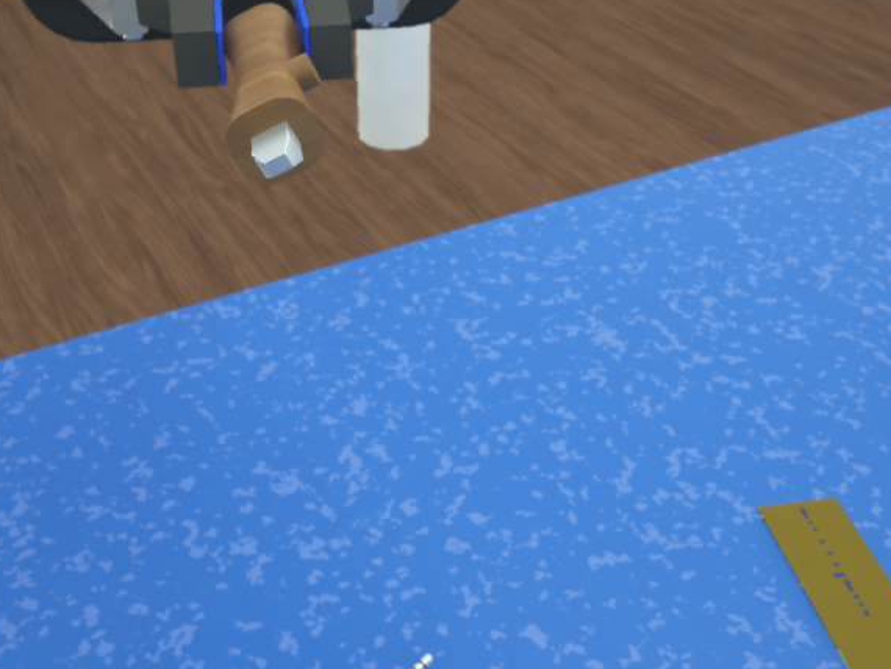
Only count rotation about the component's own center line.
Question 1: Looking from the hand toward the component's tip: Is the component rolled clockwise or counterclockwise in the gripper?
Clockwise
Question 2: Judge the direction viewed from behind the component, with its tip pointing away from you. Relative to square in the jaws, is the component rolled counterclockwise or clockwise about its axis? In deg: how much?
Clockwise, 25°
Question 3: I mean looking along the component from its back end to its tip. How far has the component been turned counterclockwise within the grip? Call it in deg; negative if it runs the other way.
-25
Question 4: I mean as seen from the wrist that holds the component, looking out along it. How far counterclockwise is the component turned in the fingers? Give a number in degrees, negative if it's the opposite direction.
-25
